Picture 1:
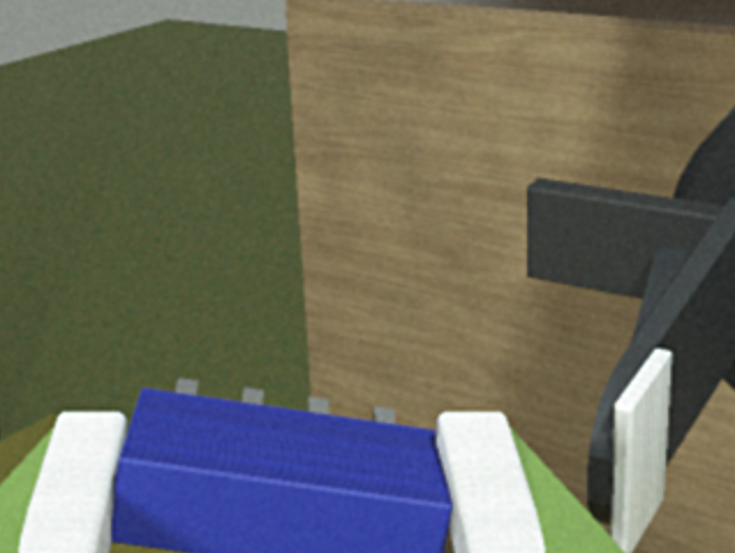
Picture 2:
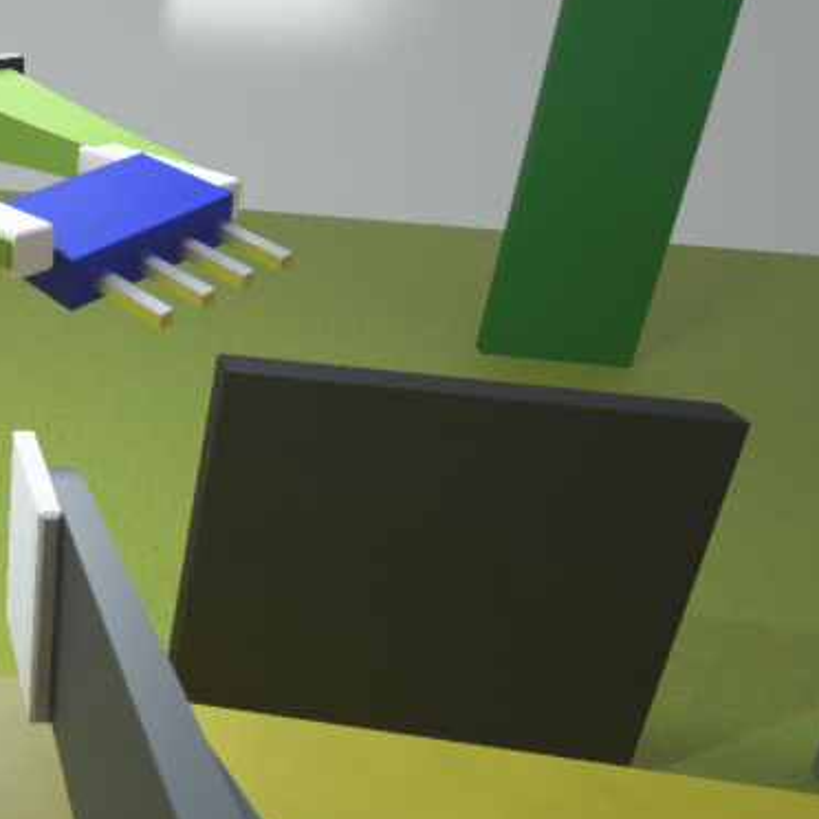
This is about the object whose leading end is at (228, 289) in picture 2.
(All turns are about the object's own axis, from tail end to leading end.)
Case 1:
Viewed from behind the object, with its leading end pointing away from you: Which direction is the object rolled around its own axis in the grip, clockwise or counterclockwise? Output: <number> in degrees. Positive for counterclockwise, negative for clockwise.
-8

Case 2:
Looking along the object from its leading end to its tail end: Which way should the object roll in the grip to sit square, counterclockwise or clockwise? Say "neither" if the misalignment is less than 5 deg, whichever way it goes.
Clockwise

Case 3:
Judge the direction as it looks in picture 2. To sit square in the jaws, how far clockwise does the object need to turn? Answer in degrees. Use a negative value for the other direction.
+8

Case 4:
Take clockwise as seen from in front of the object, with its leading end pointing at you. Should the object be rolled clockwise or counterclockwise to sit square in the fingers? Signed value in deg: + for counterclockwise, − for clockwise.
-8
